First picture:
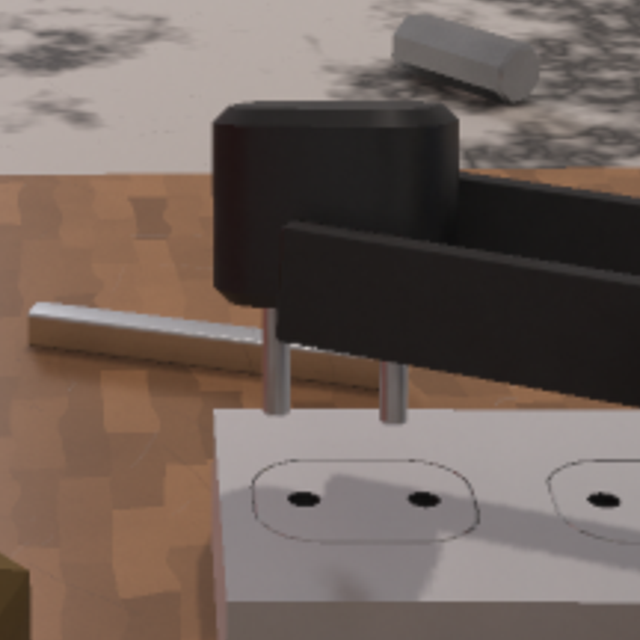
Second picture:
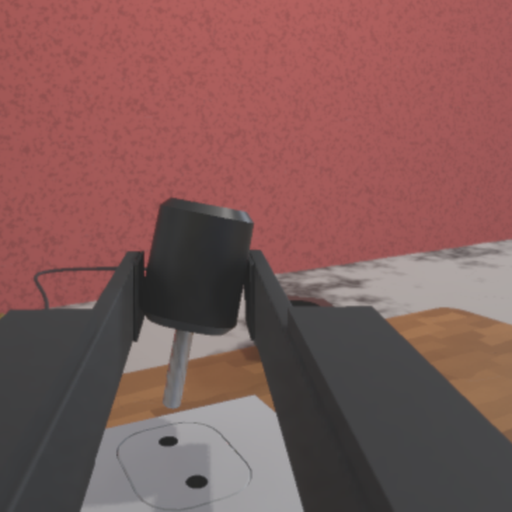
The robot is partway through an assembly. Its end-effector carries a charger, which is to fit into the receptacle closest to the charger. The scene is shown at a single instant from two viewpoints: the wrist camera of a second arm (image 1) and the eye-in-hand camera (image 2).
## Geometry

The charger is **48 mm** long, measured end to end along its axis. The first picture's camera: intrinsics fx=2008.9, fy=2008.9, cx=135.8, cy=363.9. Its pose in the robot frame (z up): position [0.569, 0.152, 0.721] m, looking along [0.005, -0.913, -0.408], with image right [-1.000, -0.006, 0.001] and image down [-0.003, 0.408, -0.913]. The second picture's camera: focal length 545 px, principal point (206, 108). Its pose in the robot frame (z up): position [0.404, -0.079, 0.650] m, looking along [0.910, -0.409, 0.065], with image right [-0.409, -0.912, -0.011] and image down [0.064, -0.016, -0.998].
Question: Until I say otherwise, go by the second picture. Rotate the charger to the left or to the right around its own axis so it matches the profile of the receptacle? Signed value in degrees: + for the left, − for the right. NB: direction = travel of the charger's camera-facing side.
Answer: -23.3
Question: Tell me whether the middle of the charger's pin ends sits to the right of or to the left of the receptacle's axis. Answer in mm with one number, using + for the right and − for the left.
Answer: -2.2
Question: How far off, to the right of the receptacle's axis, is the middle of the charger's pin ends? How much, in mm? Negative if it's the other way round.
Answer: -2.2
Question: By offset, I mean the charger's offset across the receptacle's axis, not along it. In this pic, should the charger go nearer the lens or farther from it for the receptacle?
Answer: Nearer
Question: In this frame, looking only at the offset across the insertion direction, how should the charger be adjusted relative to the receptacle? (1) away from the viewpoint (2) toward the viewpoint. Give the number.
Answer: 2
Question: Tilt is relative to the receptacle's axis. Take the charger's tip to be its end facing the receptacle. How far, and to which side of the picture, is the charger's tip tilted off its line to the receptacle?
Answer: 11.9° to the left
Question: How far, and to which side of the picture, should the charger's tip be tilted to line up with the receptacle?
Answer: 11.9° to the right
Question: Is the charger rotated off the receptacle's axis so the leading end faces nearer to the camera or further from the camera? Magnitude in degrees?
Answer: 5.8° nearer
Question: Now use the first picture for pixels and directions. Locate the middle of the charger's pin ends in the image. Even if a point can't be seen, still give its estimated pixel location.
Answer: (334, 418)
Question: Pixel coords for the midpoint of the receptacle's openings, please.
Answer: (364, 499)
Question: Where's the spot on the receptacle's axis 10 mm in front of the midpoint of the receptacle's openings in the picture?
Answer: (367, 442)
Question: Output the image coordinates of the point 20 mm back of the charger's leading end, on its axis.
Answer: (334, 291)
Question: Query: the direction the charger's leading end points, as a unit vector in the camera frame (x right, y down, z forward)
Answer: [0.02, 0.98, 0.19]
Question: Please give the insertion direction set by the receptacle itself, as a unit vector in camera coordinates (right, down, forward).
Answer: [0.00, 0.91, 0.41]
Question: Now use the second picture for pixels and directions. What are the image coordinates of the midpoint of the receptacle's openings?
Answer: (181, 460)
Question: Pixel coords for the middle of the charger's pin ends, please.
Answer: (172, 392)
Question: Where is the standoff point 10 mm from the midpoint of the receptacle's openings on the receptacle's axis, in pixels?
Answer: (181, 418)
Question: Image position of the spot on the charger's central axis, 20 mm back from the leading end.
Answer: (187, 312)
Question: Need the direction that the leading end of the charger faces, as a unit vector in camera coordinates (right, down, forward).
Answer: [-0.19, 0.97, -0.17]
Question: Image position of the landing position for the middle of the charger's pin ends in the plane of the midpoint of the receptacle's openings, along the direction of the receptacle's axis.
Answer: (172, 449)
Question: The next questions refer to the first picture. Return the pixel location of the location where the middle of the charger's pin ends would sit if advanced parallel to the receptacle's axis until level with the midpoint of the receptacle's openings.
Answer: (330, 500)
